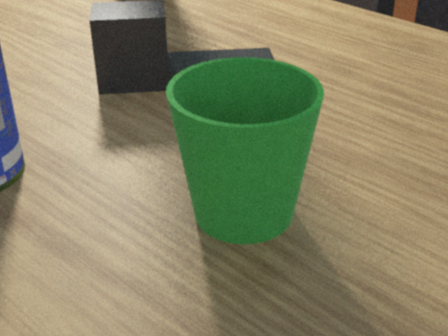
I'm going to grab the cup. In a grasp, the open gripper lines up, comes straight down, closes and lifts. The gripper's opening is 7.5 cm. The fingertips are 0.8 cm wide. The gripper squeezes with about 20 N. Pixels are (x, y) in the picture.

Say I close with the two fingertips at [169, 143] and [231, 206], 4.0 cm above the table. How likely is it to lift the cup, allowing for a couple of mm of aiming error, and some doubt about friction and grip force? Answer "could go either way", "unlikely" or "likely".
could go either way
